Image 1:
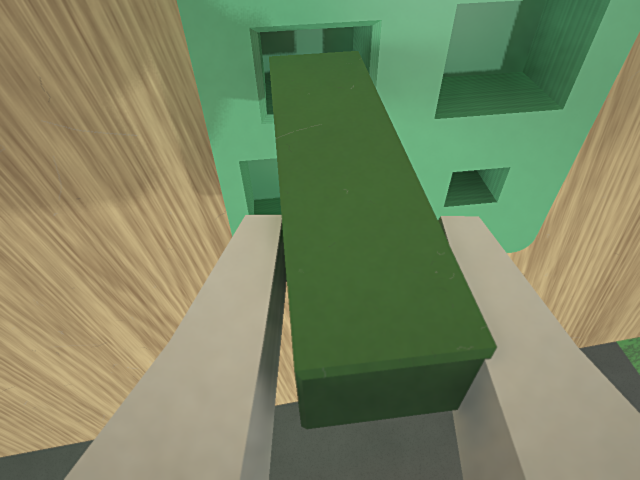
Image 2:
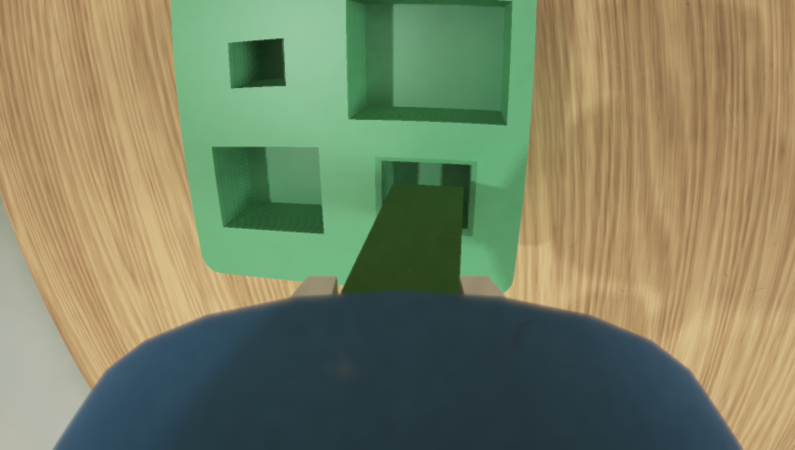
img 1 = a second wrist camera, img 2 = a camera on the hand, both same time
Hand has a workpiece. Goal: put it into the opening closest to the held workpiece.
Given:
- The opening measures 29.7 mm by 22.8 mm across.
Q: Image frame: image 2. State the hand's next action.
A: It's lined up and straight, so guide it straight in.
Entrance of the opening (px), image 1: [317, 75]
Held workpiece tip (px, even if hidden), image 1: [314, 82]
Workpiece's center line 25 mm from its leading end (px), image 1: [326, 132]
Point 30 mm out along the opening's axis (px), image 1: [332, 133]
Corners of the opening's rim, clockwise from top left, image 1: [257, 35], [374, 28], [368, 110], [267, 117]
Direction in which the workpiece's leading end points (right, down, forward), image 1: [-0.12, -0.71, 0.70]
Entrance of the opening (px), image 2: [424, 197]
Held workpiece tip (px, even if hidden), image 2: [427, 206]
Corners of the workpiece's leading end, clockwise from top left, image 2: [395, 184], [461, 188], [458, 228], [395, 224]
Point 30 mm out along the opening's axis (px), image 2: [414, 235]
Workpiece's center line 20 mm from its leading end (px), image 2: [421, 233]
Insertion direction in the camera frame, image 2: [0.14, -0.40, 0.90]
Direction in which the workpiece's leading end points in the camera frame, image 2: [0.14, -0.40, 0.90]
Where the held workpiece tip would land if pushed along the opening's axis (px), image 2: [429, 200]
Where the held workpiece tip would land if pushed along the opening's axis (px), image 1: [311, 72]

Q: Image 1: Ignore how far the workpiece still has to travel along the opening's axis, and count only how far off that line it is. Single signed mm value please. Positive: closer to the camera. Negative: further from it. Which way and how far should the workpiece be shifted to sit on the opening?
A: -1

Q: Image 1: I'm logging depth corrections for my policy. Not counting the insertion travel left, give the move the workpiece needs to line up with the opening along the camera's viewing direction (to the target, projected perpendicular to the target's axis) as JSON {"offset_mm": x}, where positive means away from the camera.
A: {"offset_mm": 1}
